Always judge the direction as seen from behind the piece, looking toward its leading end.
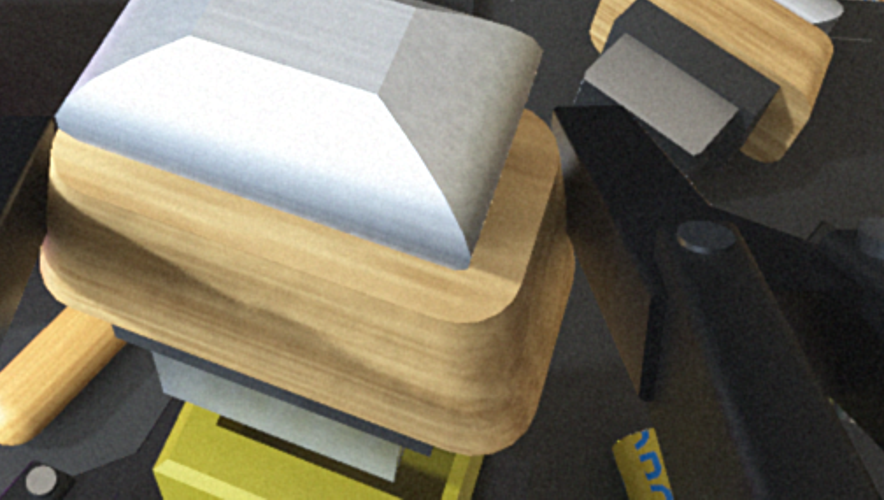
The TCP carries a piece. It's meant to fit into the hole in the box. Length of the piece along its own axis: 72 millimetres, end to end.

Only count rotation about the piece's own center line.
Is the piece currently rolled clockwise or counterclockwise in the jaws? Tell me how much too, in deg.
clockwise, 22.7°
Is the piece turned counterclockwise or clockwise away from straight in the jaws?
clockwise
